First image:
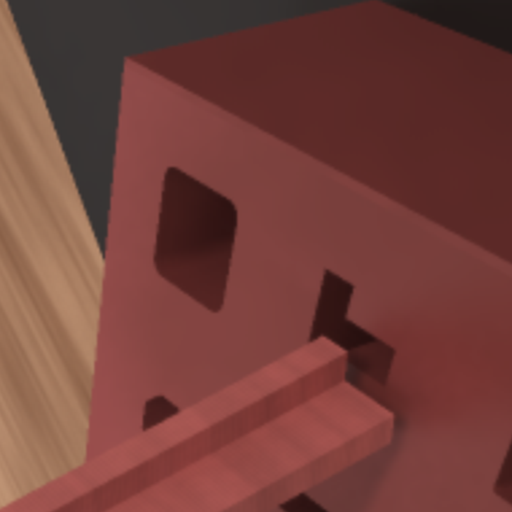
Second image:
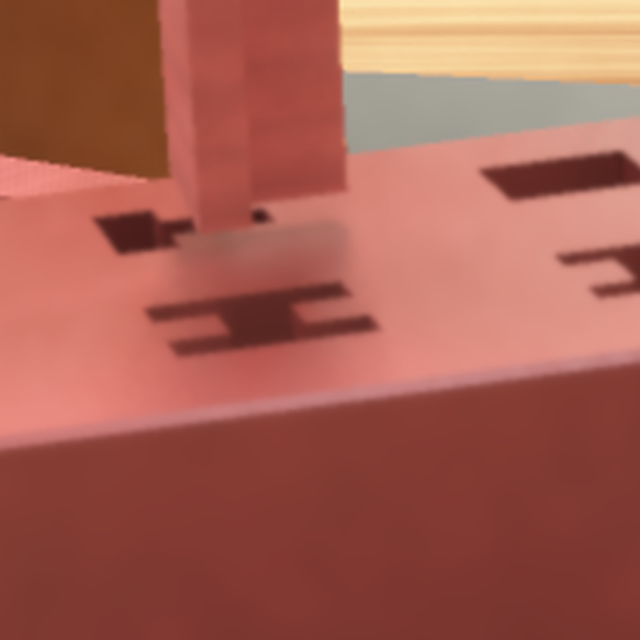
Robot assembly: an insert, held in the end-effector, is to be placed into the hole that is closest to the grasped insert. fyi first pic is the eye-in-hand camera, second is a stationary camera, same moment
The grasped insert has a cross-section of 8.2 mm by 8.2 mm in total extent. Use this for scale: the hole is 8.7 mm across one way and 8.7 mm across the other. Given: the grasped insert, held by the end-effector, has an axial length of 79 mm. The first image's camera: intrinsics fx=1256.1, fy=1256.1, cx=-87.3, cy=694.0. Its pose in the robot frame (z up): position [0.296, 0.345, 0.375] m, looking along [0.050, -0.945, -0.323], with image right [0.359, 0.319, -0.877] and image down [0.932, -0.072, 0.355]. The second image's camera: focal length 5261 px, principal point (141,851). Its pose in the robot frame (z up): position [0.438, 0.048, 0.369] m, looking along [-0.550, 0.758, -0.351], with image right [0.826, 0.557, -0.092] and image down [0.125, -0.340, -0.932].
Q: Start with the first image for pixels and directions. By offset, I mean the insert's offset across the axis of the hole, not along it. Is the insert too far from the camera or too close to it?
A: Too close to the camera, by 0.8 mm.

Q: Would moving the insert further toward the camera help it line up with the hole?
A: No

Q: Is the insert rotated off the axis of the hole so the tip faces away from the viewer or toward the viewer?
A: Toward

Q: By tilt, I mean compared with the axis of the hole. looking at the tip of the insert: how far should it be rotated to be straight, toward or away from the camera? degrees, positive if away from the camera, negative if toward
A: +7°

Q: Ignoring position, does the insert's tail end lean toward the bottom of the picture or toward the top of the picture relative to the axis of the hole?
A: Down

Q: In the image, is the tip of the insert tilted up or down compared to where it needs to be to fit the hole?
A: up
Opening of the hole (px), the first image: (351,342)
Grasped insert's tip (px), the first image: (355,403)
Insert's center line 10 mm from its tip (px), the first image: (251,460)
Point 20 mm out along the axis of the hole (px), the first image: (142,415)
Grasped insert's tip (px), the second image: (263,191)
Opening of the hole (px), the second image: (187,225)
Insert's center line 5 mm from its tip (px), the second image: (258,100)
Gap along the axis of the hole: 1.9 mm
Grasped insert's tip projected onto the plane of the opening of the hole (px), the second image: (266,228)
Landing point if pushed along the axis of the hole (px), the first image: (374,396)

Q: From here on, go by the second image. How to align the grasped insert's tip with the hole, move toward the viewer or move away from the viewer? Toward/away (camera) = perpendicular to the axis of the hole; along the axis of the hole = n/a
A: Away

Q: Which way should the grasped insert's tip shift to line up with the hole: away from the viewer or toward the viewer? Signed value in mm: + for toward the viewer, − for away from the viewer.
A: -2.2
